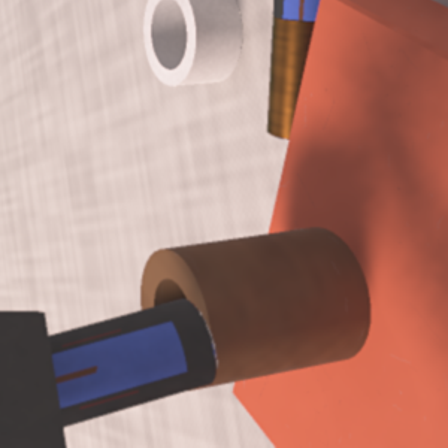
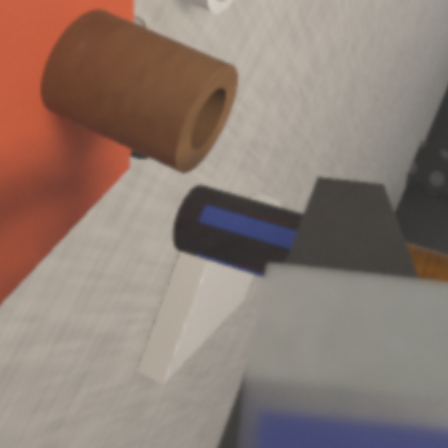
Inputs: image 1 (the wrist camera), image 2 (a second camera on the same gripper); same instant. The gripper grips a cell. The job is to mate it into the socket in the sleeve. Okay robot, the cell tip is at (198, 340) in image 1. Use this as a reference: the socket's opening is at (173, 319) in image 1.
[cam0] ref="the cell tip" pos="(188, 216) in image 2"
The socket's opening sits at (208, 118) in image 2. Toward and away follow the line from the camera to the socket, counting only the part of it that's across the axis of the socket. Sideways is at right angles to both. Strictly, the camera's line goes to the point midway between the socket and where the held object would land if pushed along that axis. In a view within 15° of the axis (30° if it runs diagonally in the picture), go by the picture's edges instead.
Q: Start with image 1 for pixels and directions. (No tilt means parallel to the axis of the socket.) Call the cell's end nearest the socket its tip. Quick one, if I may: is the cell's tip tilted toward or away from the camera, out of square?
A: Toward
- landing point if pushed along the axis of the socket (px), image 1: (233, 333)
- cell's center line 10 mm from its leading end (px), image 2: (246, 234)
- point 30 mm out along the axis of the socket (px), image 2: (373, 192)
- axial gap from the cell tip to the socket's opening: 5 mm
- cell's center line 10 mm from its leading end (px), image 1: (122, 361)
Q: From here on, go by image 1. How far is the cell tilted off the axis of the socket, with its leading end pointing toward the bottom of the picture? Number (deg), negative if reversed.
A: -5
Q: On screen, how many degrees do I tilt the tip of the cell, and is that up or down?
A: 5°, down
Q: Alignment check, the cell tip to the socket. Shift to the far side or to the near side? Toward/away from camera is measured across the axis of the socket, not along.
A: far side
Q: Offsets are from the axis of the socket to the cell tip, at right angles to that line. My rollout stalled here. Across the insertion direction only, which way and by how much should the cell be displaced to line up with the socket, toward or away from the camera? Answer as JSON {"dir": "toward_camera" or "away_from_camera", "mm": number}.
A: {"dir": "away_from_camera", "mm": 15}
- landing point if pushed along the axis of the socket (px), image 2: (161, 203)
